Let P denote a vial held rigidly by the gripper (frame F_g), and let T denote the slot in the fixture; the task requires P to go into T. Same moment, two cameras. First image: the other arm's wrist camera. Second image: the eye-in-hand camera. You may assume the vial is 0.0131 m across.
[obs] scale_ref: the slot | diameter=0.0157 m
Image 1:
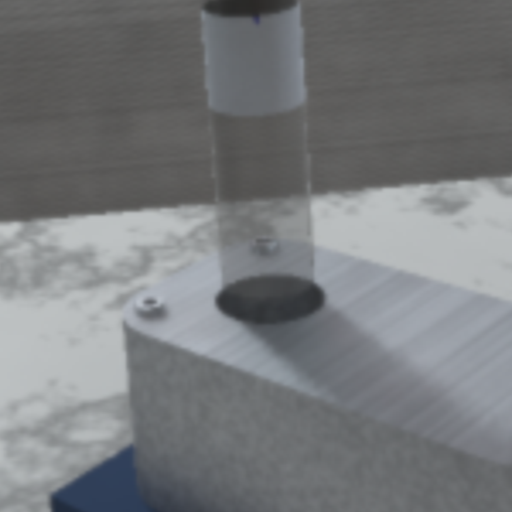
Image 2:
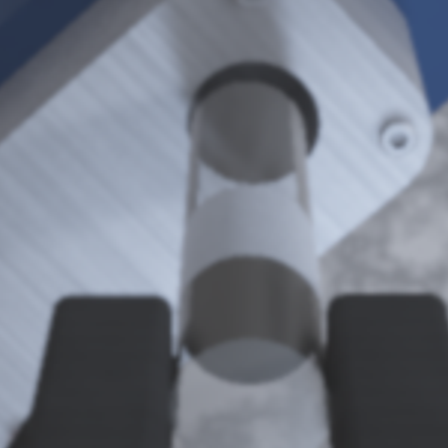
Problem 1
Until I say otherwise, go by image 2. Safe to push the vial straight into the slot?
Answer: Yes. It's lined up and straight, so guide it straight in.
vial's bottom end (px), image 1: (268, 284)
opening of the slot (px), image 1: (270, 298)
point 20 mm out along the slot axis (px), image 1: (261, 165)
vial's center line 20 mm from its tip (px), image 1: (259, 149)
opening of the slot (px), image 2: (253, 123)
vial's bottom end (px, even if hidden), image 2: (247, 131)
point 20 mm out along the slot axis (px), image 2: (251, 203)
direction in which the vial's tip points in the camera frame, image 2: [0.02, -0.26, 0.96]
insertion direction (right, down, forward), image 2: [0.04, -0.26, 0.96]
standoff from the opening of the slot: 2.5 mm
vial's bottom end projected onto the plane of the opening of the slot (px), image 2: (247, 122)
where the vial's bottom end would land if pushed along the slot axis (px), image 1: (269, 300)

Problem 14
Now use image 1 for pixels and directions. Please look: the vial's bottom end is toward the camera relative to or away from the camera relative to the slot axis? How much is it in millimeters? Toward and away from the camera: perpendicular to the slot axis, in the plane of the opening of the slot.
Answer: 0.7 mm toward

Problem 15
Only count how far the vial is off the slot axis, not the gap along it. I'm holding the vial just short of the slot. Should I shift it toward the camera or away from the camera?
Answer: I should shift it away from the camera.
